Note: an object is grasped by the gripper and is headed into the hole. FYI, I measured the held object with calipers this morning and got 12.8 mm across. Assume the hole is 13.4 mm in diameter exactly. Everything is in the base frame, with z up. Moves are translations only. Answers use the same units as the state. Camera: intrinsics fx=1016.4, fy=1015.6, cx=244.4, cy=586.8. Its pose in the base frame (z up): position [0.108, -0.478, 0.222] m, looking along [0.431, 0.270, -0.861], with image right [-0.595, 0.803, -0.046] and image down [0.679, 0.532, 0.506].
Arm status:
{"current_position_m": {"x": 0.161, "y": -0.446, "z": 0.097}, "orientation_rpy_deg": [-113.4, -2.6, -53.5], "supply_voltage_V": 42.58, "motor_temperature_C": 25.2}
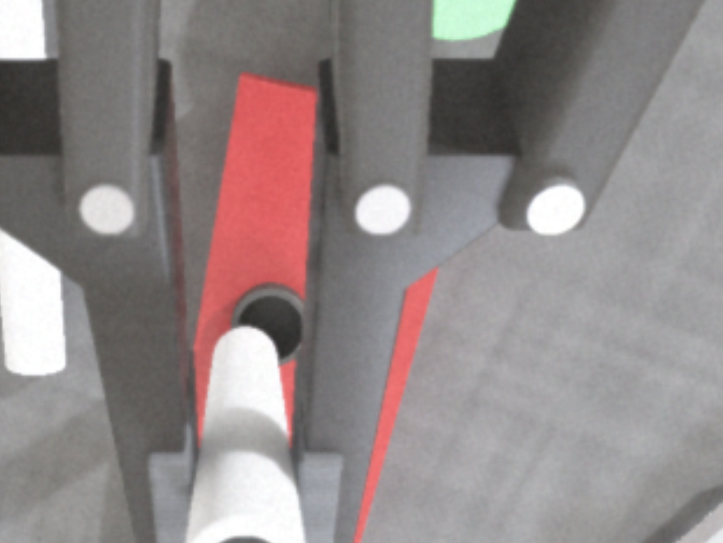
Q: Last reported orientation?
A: [-113.4, -2.6, -53.5]

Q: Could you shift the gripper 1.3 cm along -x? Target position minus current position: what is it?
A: {"x": -0.013, "y": 0.000, "z": 0.000}
